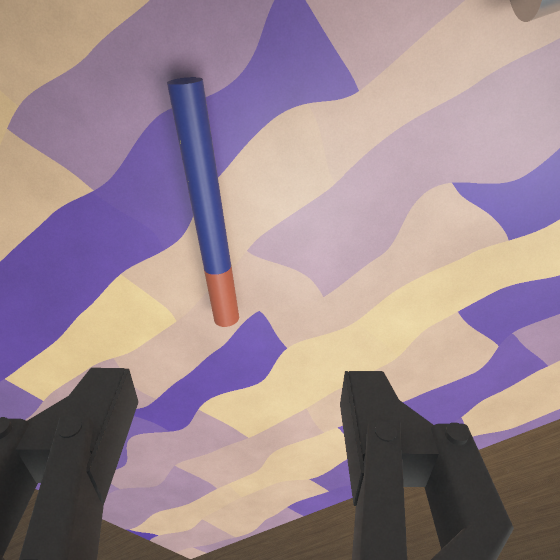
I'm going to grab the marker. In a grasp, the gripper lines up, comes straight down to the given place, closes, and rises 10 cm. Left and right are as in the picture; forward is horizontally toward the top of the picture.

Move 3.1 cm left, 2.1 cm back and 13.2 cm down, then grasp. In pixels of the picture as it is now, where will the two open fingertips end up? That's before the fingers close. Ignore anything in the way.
(154, 219) and (254, 221)

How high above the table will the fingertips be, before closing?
0.8 cm

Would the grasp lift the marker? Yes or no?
Yes

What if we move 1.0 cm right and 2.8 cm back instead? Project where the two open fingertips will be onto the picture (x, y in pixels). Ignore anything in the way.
(186, 447) and (367, 449)

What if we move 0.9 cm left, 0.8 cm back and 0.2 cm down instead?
(111, 400) and (307, 402)

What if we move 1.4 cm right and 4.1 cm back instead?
(205, 471) and (375, 473)

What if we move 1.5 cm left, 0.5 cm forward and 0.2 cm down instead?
(75, 365) and (284, 368)
